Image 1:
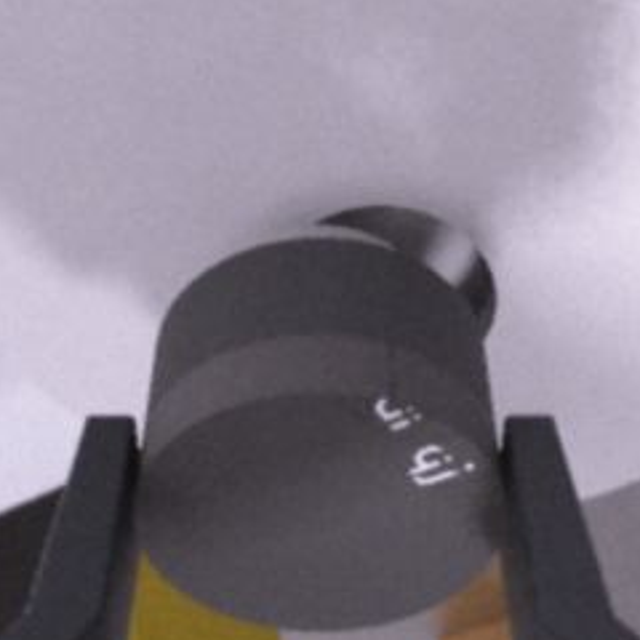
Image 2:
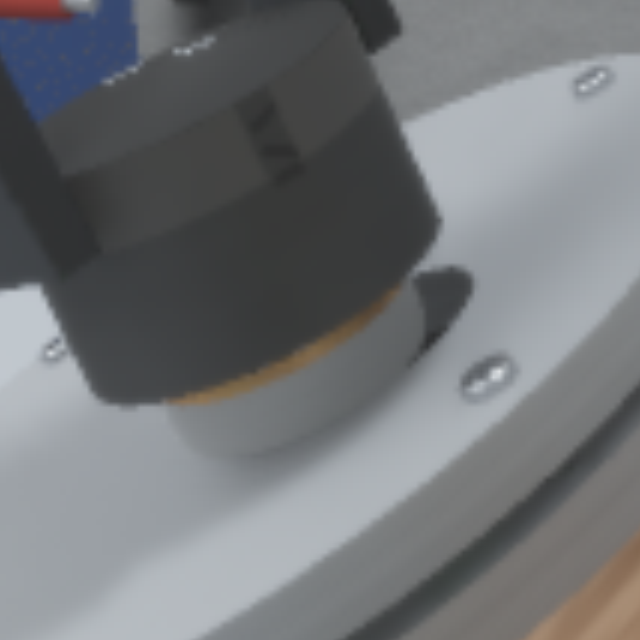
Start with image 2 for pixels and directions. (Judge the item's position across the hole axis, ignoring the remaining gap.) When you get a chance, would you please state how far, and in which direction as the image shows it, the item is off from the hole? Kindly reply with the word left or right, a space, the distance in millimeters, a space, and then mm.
left 6.8 mm

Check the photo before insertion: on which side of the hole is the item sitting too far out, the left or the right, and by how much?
The left, 6.8 mm

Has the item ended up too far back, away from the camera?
No

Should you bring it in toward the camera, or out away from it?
Out away from it

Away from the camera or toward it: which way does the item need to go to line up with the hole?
away

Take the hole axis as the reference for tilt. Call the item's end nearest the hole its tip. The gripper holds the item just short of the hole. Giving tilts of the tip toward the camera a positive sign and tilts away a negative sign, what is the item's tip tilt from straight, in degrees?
-1.9°

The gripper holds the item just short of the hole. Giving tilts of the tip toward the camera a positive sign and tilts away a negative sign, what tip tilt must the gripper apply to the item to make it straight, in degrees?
+1.9°

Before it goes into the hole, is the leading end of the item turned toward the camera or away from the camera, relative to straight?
away

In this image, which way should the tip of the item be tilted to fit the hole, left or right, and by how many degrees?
Right, 6.7 degrees
